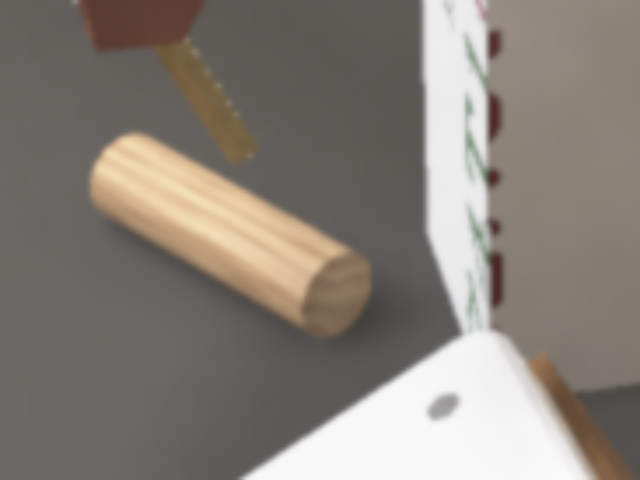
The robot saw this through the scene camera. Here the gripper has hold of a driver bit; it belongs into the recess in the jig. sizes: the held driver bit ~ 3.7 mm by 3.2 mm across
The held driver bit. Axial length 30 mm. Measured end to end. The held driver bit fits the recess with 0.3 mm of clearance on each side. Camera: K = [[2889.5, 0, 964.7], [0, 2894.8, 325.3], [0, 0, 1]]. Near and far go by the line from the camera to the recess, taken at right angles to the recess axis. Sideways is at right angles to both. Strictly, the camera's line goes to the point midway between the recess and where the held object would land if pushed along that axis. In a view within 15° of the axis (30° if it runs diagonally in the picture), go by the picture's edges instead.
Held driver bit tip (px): (243, 152)
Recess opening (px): (443, 405)
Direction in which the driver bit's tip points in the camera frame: [0.32, 0.68, 0.66]
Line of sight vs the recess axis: 52°
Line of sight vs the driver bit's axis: 59°
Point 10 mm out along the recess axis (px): (397, 346)
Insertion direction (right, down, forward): [0.36, 0.64, 0.68]
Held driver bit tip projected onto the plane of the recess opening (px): (428, 389)
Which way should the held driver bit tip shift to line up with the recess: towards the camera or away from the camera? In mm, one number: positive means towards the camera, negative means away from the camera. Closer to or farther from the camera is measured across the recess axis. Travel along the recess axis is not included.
3.8
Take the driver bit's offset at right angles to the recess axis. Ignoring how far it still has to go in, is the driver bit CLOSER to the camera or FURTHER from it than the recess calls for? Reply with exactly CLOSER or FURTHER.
FURTHER
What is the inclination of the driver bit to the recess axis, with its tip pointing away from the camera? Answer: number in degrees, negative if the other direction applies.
-1
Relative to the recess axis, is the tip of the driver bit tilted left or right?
Left
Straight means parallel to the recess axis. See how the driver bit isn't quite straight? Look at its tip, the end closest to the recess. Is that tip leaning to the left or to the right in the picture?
Left
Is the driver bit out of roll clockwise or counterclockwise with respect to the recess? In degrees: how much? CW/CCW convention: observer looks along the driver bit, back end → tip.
Hard to tell from this view: probably between 11° clockwise and 28° counterclockwise. A closer look or another angle would help.
